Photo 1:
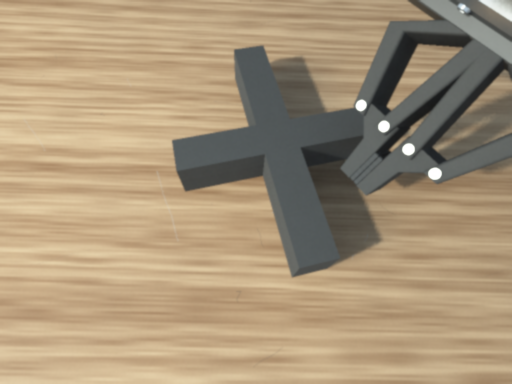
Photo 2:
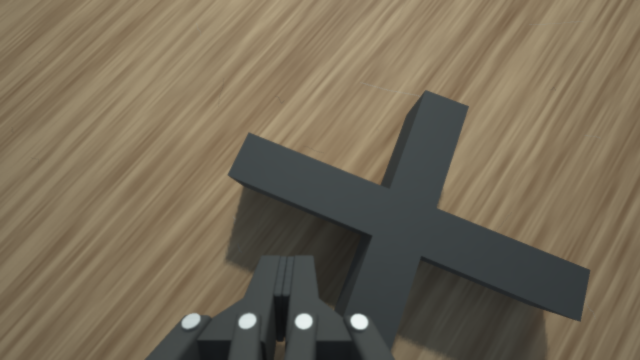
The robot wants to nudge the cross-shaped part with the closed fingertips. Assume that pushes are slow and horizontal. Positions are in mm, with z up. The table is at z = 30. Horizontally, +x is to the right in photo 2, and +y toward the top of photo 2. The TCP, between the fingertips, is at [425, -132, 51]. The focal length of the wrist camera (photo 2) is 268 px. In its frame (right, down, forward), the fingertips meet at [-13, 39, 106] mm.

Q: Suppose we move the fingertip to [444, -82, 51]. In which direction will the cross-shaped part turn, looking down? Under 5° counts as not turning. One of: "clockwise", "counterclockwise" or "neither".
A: clockwise

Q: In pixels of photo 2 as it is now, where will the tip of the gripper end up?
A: [334, 156]

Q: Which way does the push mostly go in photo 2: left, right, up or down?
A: up

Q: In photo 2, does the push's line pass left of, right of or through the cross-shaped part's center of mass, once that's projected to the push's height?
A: Left of it
